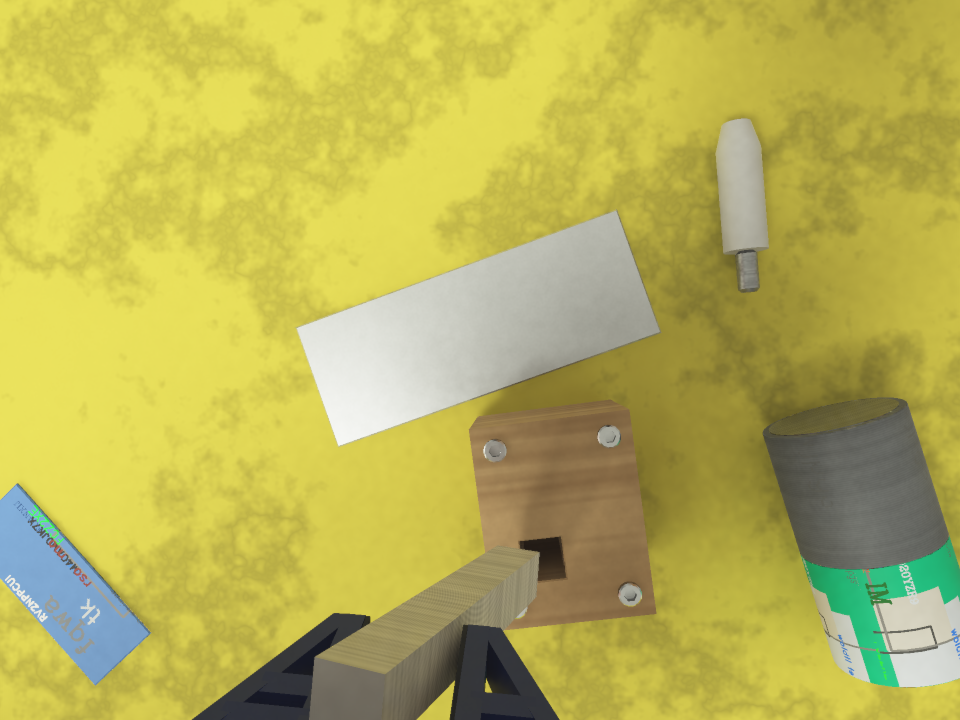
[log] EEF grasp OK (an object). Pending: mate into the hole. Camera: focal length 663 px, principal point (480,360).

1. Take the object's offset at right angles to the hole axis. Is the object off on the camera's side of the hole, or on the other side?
the camera's side

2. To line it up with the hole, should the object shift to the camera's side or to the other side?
the other side

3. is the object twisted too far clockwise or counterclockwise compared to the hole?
clockwise

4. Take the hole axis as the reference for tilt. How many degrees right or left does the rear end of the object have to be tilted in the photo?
16° right.

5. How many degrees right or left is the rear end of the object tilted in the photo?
16° left.

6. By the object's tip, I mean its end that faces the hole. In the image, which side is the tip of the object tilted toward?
Right

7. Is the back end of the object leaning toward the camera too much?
Yes

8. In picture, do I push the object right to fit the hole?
Yes

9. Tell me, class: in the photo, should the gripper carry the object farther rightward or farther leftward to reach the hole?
It should carry it farther rightward.
